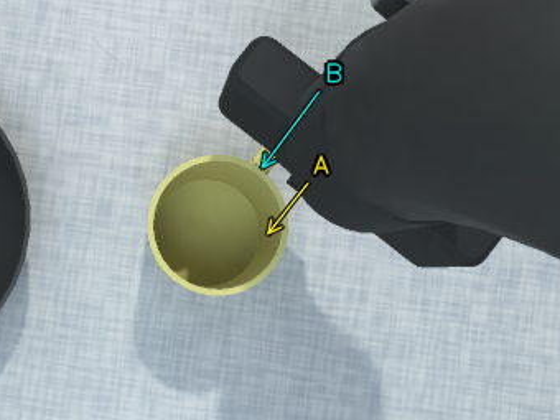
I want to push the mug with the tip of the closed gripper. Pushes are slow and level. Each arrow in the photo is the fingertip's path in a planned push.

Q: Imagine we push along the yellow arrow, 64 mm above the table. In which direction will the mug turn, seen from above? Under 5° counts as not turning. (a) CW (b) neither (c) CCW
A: a
